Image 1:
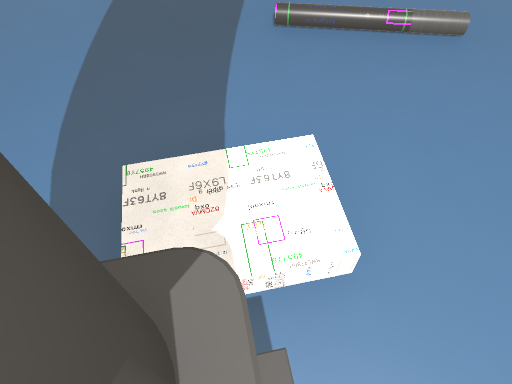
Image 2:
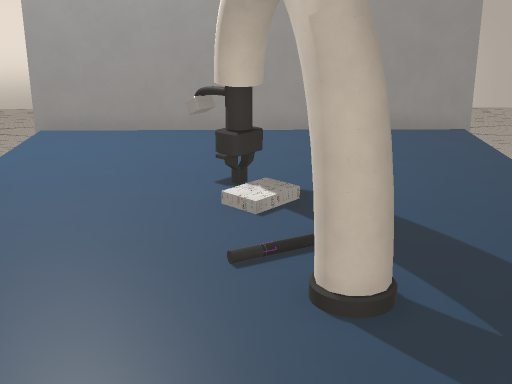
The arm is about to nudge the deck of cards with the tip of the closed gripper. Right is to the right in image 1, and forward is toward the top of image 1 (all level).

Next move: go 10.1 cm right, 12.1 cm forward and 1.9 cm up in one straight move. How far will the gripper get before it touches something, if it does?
About 6.1 cm
